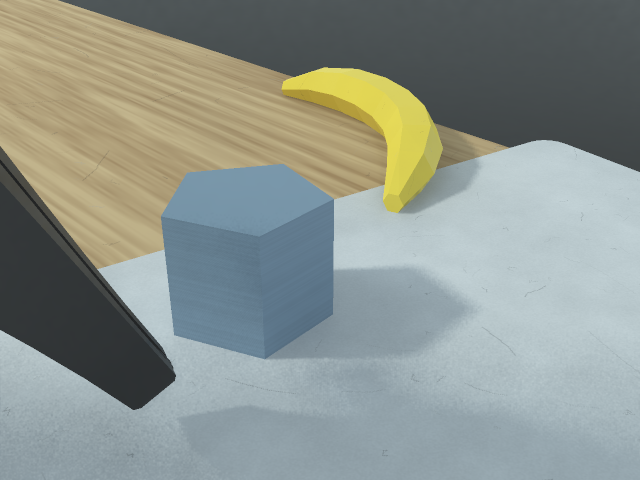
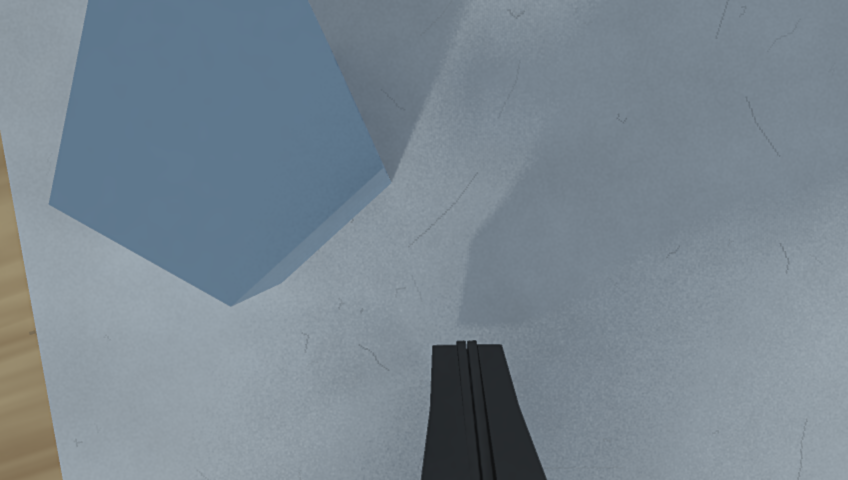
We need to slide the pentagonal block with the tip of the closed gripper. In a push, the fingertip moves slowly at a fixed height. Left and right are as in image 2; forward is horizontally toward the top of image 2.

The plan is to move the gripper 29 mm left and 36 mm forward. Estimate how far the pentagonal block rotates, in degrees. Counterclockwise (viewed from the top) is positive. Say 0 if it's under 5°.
8

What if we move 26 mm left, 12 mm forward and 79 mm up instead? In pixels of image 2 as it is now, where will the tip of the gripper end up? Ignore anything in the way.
(226, 421)
